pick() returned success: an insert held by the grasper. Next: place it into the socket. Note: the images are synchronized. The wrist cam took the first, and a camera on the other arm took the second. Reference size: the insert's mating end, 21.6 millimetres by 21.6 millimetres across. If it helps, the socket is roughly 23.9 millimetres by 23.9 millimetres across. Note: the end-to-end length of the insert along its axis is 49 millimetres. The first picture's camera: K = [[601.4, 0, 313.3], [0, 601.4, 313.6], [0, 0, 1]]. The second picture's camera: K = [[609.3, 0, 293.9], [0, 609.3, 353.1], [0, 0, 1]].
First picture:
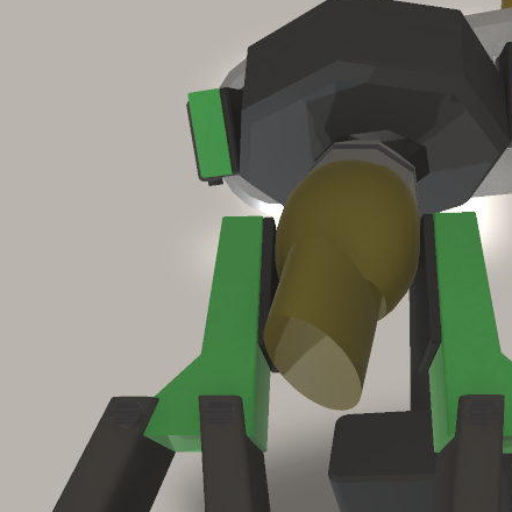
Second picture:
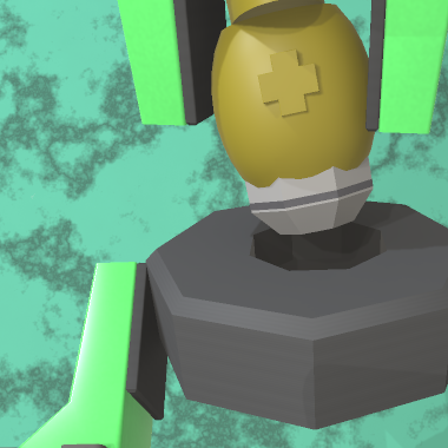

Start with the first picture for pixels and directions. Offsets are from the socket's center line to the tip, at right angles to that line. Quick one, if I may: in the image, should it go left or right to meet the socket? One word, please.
right
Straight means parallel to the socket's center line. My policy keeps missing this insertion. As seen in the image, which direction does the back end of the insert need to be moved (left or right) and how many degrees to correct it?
Right, 11 degrees
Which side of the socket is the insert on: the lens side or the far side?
the lens side
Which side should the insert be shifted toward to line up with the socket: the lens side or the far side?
the far side
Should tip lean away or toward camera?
toward
